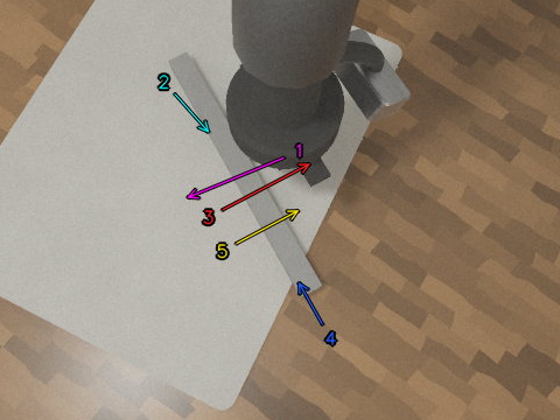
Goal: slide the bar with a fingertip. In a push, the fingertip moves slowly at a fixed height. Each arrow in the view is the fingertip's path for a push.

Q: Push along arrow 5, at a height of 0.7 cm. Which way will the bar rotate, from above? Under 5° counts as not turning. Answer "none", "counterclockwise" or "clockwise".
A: counterclockwise
